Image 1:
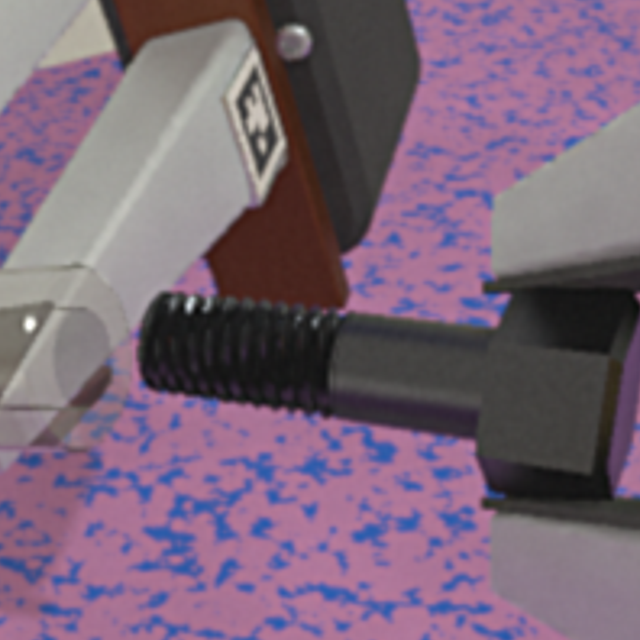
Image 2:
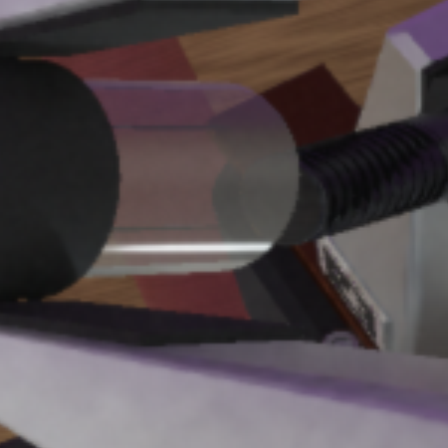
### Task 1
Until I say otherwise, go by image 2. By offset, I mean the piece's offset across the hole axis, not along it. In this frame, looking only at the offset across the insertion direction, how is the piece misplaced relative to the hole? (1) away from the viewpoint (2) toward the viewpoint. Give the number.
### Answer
1
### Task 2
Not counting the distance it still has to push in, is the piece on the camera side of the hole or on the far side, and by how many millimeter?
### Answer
On the far side, 0.7 mm.
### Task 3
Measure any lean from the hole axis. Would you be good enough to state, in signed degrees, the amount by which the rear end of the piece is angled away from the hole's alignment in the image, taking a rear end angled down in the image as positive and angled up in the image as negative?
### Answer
-11°
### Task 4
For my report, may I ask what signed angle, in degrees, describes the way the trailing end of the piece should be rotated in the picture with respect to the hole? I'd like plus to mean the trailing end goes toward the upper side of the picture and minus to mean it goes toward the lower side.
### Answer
-11°
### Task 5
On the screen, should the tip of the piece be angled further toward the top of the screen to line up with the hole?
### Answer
Yes
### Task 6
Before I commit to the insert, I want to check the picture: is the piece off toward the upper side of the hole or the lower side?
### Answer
It's off toward the lower side in the picture.
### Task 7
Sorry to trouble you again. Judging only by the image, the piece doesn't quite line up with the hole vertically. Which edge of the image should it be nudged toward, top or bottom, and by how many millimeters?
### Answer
Top, 2.1 mm
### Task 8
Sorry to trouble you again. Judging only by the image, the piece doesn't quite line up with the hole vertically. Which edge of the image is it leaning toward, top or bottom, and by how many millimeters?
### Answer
Bottom, 2.1 mm
